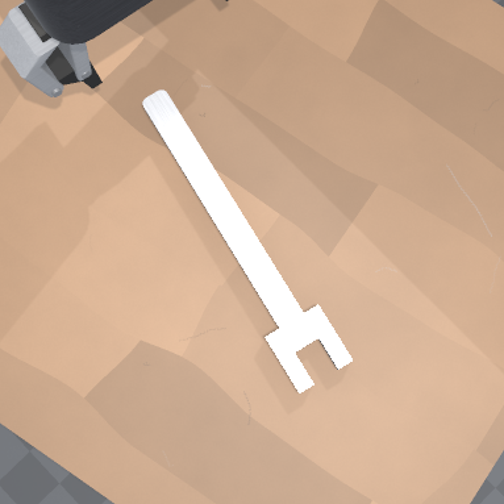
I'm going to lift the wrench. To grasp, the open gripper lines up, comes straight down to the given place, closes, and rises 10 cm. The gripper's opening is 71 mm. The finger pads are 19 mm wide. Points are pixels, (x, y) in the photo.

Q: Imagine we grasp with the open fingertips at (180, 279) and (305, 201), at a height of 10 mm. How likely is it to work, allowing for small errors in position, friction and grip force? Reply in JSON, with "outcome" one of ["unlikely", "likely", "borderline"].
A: {"outcome": "unlikely"}
